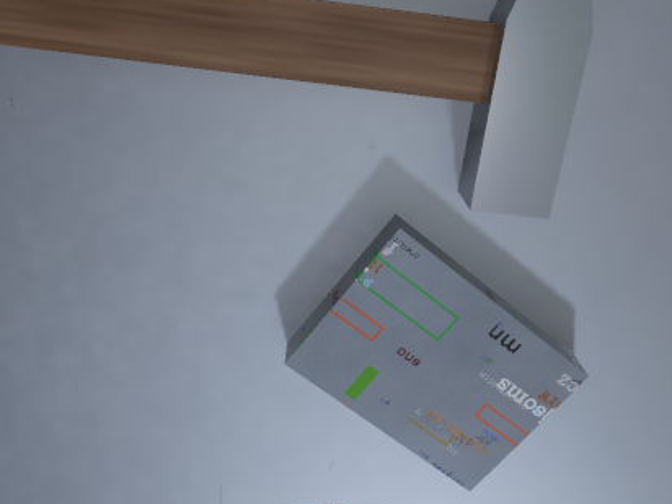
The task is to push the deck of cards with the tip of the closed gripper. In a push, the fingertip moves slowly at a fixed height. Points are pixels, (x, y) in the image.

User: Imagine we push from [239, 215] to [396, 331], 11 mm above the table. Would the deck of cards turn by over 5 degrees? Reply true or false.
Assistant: false
